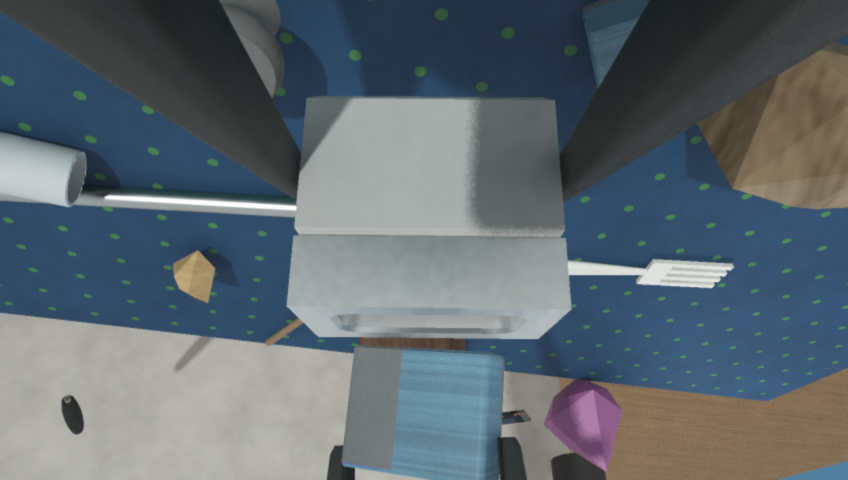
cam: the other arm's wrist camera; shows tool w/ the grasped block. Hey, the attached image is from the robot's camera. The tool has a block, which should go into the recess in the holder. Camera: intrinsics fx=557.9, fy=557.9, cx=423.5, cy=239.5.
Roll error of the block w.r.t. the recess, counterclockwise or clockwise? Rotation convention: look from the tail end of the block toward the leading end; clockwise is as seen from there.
Counterclockwise

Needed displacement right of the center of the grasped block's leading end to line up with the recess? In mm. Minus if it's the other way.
0

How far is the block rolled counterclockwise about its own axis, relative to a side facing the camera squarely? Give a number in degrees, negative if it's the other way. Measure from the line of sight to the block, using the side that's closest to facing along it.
24

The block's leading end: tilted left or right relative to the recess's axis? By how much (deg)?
Right, 4°

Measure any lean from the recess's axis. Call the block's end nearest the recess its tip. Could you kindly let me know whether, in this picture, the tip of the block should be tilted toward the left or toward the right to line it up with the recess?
The tip should be tilted toward the left.

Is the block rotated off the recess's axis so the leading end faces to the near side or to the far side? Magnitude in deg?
Near side, 5°

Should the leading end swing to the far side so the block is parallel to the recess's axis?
Yes

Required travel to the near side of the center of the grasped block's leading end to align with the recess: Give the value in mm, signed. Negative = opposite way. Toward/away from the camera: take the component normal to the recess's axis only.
11

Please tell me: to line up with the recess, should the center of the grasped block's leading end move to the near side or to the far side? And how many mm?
Near side, 11 mm
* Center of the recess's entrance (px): (428, 324)
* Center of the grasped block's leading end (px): (428, 350)
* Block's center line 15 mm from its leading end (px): (423, 418)
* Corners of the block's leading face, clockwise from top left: (355, 344), (487, 351), (503, 356), (379, 349)
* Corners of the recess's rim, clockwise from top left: (333, 315), (524, 317), (511, 333), (345, 331)
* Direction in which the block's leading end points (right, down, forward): [0.08, -0.96, 0.26]
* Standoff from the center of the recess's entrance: 4 mm
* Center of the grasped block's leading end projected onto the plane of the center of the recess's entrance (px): (428, 333)
